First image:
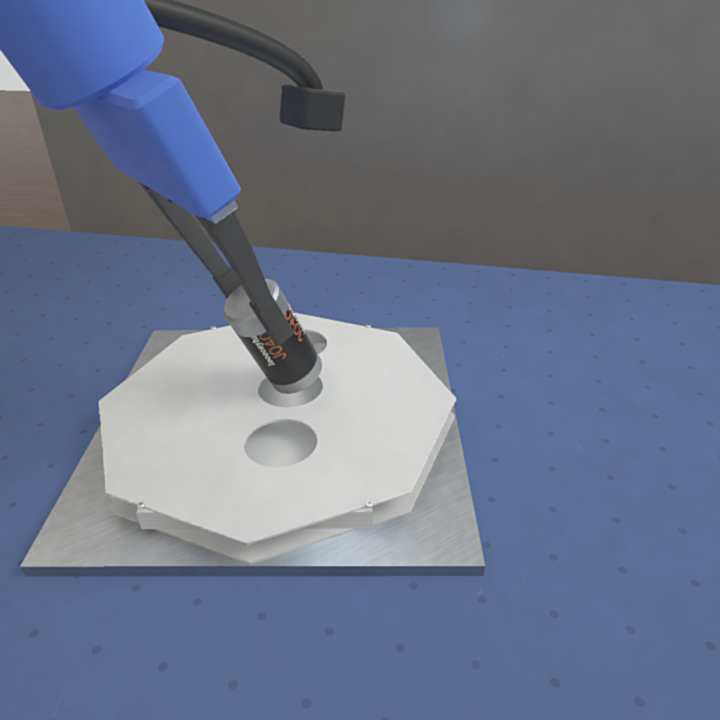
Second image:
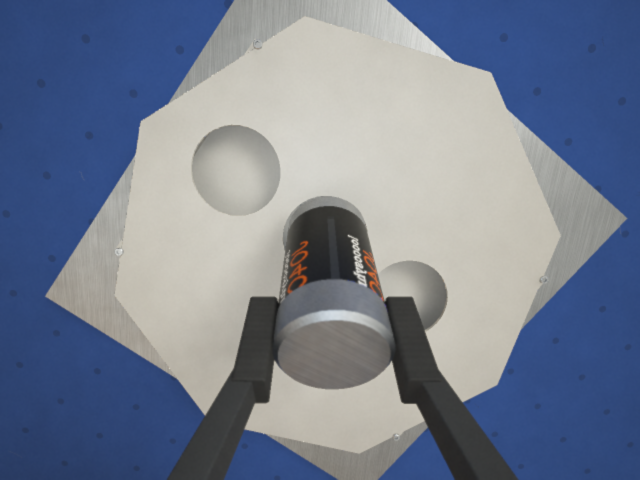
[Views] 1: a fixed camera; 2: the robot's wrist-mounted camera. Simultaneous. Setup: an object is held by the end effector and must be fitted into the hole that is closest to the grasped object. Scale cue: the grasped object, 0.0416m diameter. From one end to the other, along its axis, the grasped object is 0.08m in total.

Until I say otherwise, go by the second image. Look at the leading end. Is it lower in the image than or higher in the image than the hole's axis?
higher
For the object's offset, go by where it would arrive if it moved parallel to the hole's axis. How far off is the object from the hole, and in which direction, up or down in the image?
7 mm up
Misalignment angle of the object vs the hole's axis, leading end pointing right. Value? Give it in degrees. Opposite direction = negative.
1
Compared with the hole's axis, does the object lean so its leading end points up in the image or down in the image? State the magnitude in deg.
23° up
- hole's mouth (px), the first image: [290, 387]
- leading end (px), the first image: [297, 373]
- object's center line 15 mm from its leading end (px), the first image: [289, 360]
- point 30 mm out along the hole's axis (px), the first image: [287, 354]
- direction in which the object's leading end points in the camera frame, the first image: [0.34, 0.65, 0.68]
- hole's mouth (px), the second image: [325, 238]
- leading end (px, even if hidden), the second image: [326, 229]
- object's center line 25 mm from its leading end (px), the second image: [328, 257]
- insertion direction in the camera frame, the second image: [-0.02, -0.20, 0.98]
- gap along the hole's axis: 10 mm
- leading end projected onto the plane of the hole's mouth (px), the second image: [325, 226]
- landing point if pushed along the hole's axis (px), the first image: [298, 384]
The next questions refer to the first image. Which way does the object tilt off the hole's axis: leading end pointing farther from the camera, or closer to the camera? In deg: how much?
10° farther
